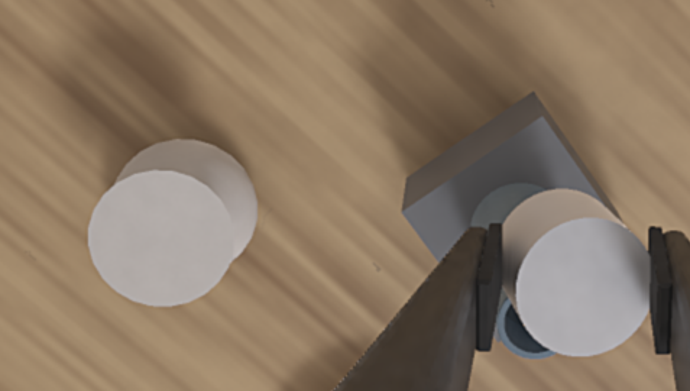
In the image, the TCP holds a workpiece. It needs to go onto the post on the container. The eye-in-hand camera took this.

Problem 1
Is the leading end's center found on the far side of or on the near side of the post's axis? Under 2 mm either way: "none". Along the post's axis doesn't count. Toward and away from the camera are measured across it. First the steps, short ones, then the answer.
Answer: Leading end at [558, 252], post at [536, 322]
Gap along the axis ≈ 6.5 mm
Pushed straight on, it lands at [553, 235]
Its miss has a component of 80.6 px to the near side
Scale that way ≈ 7.59 px/mm
Offset = 80.6 / 7.59 = 10.6 mm
So: near side
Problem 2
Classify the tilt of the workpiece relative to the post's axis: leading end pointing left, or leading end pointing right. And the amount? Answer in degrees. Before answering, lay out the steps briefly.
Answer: Leading end at [558, 252]
10 mm back along its center line: [578, 277]
If it were straight, that would be at [565, 280]
The difference has a component of 12.9 px right
At about 8.99 px/mm, that's 12.9 / 8.99 = 1.4 mm
Its rear end leans asin(1.4 / 10) = 8° that way, so its leading end points left
So: 8° left
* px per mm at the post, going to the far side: 7.5
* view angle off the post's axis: 22°
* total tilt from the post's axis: 8°
